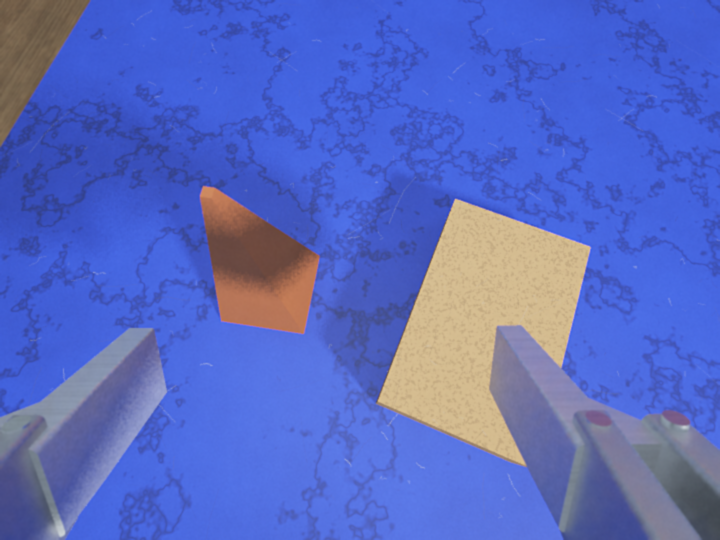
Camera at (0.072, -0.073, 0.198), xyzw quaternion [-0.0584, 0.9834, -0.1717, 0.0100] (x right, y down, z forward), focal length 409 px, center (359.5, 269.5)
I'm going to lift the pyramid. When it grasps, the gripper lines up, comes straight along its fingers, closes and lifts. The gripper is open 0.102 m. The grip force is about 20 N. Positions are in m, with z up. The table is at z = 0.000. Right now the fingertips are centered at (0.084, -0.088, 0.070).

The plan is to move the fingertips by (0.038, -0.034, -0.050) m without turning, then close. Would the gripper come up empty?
No.
